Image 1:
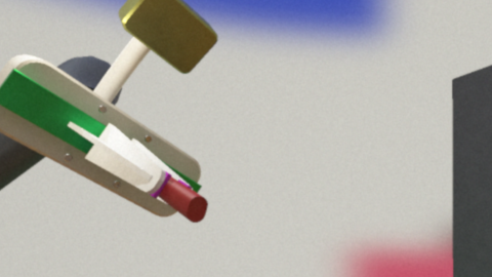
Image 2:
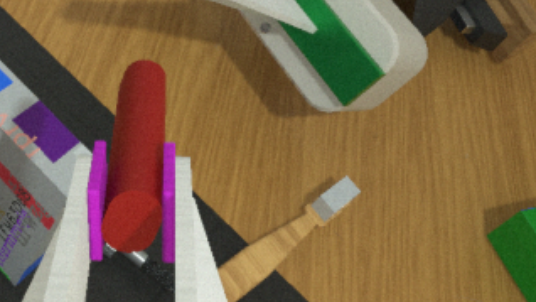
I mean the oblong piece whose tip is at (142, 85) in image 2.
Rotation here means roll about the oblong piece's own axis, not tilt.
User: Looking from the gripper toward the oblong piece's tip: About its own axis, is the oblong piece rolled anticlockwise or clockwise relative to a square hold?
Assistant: Clockwise
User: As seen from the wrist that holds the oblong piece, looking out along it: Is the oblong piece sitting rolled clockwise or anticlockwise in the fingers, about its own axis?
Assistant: Clockwise
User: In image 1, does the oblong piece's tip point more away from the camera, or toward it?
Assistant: Toward
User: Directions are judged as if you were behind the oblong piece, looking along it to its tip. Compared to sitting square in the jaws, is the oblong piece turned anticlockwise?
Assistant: No
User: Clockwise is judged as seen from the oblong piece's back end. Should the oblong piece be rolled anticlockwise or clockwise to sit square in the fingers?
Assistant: Anticlockwise
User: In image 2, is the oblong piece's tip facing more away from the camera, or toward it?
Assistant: Away
